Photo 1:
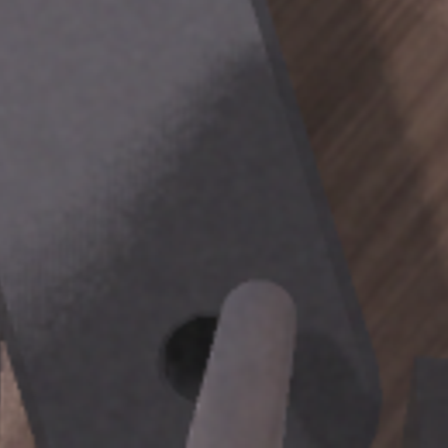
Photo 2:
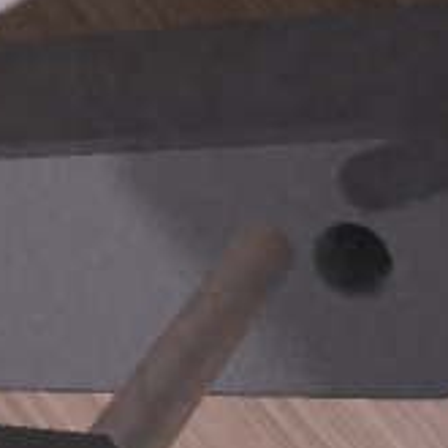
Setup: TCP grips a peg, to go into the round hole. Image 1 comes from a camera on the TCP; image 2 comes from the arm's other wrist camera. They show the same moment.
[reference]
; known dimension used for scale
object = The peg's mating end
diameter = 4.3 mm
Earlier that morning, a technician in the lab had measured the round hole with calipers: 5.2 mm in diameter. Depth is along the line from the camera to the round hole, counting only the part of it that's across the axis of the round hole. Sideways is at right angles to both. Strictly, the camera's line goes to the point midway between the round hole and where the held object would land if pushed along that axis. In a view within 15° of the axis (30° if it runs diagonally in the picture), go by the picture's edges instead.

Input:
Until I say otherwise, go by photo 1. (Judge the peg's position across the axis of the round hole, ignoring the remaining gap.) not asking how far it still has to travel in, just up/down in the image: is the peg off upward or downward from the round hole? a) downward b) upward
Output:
b
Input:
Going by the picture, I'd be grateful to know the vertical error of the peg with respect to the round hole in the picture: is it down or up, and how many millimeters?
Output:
Up, 4.3 mm
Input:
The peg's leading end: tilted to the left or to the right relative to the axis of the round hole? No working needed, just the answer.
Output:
right
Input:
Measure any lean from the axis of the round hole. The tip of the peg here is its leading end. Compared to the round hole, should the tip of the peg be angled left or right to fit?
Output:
Left.
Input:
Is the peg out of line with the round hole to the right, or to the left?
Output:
right
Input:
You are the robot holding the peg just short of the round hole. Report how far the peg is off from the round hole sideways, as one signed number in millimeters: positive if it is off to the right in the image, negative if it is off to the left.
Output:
+2.8 mm
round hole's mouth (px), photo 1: (206, 361)
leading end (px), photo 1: (259, 318)
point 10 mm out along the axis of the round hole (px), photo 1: (209, 412)
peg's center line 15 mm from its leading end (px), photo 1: (244, 393)
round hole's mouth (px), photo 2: (353, 260)
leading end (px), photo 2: (264, 251)
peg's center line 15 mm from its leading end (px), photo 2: (176, 373)
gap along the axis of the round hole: 7.3 mm
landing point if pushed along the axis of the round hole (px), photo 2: (298, 209)
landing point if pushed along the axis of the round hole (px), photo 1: (254, 287)
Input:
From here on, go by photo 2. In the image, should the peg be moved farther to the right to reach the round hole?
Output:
Yes
